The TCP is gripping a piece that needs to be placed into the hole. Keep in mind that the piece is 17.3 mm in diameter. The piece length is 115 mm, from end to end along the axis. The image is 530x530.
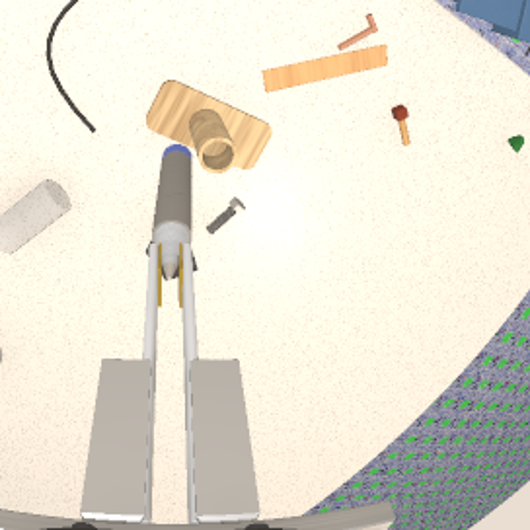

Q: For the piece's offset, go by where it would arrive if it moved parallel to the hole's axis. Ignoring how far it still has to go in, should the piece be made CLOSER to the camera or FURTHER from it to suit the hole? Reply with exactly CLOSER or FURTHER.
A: FURTHER
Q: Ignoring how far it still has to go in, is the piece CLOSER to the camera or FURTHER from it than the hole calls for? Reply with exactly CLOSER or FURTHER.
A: CLOSER
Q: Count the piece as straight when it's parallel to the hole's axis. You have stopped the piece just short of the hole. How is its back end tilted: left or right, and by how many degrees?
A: Left, 6°
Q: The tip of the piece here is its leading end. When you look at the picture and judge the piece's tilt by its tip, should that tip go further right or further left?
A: The tip should go further left.
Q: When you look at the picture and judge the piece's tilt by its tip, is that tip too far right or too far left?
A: The tip is too far right.
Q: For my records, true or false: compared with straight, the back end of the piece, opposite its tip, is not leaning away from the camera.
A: True
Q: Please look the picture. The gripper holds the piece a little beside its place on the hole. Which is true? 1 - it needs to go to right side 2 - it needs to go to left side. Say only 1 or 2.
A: 1
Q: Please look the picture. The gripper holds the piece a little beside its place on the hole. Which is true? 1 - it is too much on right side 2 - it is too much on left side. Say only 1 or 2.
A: 2
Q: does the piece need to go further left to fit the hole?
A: no
